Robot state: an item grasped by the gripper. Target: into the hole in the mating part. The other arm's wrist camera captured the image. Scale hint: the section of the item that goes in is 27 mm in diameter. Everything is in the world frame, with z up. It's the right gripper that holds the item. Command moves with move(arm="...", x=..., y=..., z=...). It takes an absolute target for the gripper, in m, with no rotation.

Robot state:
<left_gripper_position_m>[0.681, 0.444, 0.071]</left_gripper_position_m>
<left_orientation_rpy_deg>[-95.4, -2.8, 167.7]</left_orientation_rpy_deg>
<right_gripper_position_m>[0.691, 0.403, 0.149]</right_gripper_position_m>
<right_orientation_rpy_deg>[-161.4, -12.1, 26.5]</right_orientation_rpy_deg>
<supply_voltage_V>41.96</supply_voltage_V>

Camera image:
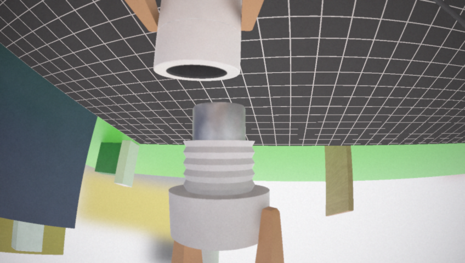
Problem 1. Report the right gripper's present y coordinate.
0.403
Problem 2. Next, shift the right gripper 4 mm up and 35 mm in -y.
move(arm="right", x=0.691, y=0.368, z=0.153)
